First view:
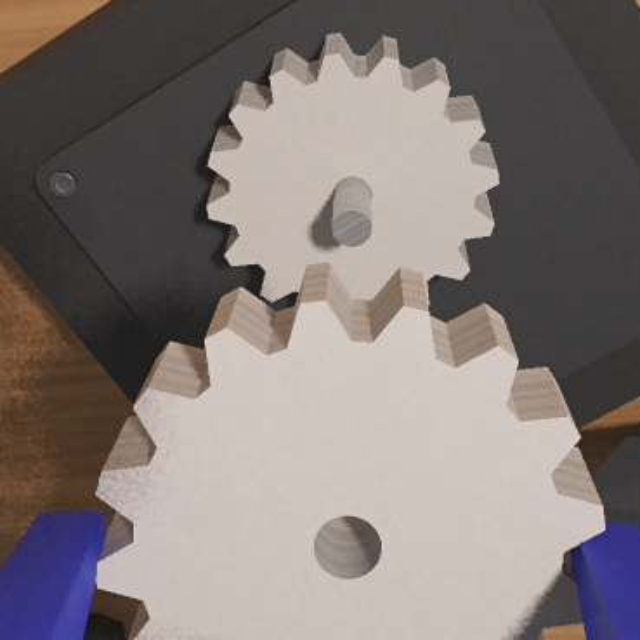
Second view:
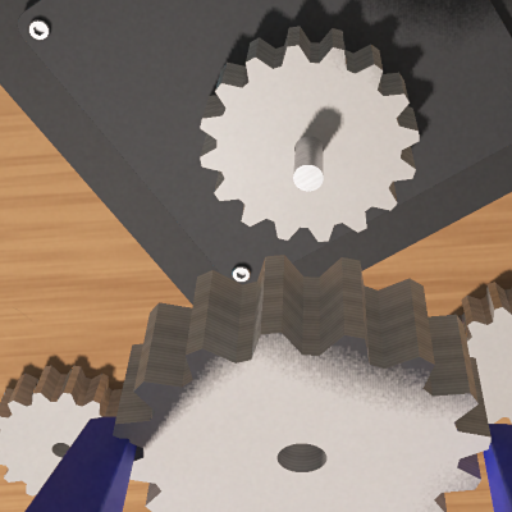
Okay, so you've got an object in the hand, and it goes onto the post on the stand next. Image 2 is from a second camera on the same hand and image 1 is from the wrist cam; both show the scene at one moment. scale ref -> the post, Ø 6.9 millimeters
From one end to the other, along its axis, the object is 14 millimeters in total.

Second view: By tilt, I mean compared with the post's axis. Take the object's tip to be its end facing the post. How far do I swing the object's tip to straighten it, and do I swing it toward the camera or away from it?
10.4°, away from the camera
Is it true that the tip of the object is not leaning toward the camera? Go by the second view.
No
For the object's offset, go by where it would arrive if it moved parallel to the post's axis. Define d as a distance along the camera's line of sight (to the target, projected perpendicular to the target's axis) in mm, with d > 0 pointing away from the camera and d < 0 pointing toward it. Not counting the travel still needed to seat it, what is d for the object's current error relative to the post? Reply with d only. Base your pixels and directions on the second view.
-1.4
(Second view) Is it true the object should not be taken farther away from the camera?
No
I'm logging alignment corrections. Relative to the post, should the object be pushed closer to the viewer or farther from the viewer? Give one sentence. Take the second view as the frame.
It should be pushed farther from the viewer.
